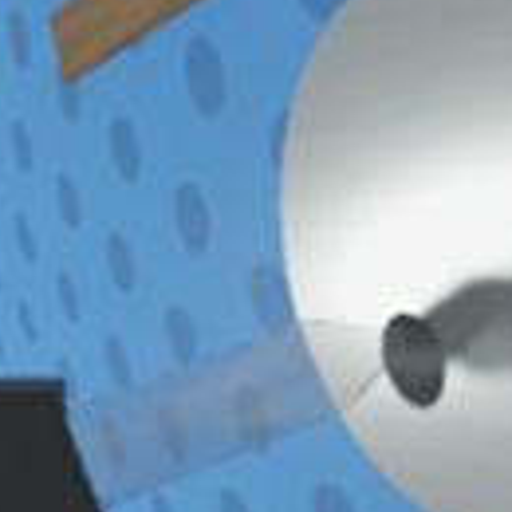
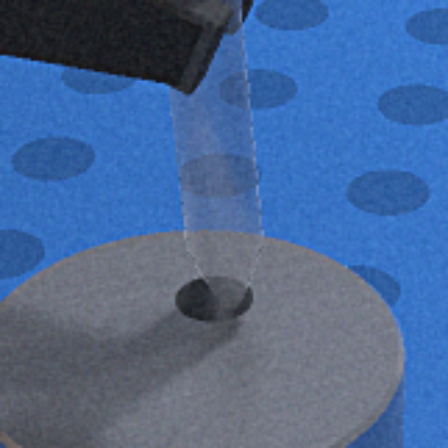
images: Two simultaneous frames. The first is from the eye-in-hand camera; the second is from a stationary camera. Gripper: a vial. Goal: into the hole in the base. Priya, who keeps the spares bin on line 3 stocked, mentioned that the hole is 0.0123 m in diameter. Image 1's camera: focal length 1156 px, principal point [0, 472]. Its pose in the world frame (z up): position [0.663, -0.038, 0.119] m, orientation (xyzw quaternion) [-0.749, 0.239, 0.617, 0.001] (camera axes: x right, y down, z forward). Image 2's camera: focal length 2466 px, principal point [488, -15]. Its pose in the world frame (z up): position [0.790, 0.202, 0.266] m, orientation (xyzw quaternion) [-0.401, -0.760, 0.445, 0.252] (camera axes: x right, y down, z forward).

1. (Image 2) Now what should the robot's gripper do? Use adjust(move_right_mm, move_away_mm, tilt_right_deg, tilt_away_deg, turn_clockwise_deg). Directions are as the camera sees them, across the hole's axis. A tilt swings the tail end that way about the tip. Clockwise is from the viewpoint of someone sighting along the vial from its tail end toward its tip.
adjust(-2.6, 1.8, 4, -1, 0)
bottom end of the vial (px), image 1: [397, 338]
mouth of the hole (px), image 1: [411, 359]
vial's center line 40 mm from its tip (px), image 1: [105, 450]
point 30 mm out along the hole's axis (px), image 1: [188, 431]
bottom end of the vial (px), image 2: [231, 303]
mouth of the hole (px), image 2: [214, 298]
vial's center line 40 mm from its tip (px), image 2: [208, 82]
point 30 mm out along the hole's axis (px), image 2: [209, 137]
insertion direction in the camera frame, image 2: [-0.03, 0.88, 0.48]
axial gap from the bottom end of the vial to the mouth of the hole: 0.2 mm
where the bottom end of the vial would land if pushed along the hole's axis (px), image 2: [231, 304]
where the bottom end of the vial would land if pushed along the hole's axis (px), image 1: [398, 338]

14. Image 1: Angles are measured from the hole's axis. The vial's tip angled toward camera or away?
away

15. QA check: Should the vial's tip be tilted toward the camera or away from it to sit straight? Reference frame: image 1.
The tip should be tilted 2° toward the camera.
